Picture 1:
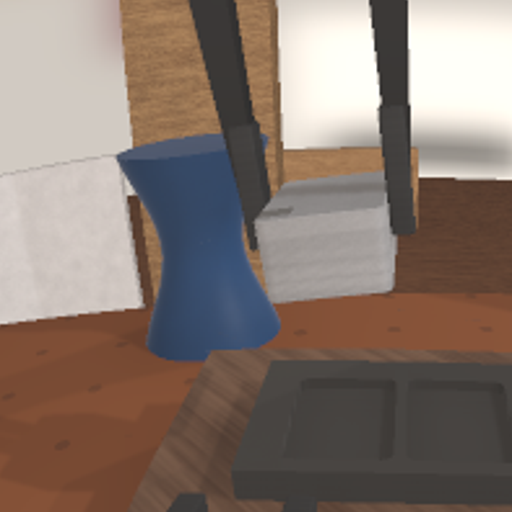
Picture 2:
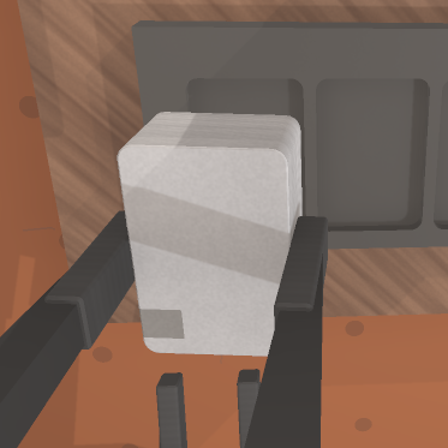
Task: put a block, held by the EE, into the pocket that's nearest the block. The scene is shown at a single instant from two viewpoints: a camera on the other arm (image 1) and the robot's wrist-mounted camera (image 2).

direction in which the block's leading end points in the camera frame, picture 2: [0.02, -0.44, 0.90]
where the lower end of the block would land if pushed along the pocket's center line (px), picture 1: [343, 408]
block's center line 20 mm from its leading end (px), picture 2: [212, 256]
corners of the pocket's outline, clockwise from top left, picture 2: [184, 78], [303, 78], [306, 231], [199, 233]
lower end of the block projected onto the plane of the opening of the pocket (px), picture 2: [248, 147]
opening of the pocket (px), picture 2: [248, 159]
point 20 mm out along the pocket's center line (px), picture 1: [339, 355]
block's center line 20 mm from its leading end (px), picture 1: [328, 197]
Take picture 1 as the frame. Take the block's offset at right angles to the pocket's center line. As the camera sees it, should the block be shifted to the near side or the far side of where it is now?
the near side
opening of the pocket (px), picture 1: [342, 415]
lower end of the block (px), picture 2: [232, 213]
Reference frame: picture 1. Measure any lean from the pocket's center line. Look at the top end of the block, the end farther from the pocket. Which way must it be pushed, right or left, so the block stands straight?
Right
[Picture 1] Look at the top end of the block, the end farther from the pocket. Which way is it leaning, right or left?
Left
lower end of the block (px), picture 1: [338, 267]
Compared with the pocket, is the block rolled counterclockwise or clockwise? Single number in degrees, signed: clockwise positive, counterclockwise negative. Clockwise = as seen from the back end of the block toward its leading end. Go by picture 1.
0
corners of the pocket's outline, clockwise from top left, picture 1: [300, 378], [396, 379], [393, 460], [277, 458]
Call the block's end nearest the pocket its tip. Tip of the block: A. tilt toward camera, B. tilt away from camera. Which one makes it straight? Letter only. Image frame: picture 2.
B
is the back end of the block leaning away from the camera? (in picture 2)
yes
